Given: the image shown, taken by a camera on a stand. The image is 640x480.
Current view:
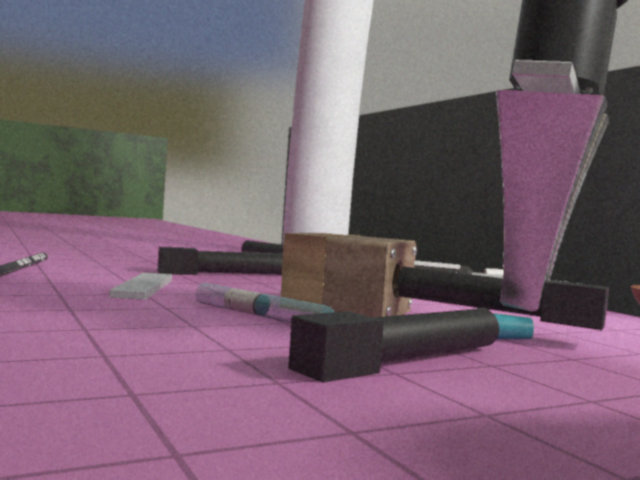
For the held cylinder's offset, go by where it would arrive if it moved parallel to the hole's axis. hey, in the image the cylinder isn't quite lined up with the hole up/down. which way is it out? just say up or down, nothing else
down

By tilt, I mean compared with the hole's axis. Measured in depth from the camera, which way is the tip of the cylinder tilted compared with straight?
Away from the camera
